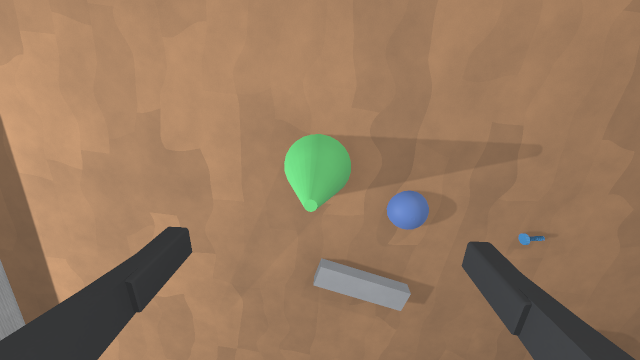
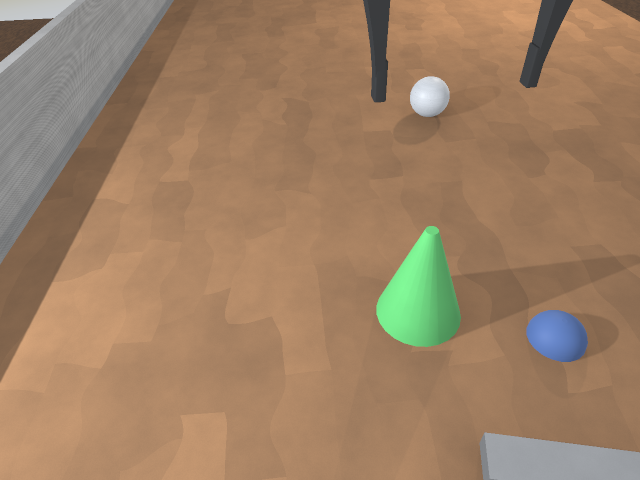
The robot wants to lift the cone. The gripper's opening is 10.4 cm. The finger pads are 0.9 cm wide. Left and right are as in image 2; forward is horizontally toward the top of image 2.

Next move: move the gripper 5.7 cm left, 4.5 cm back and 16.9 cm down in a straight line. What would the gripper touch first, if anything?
The cone
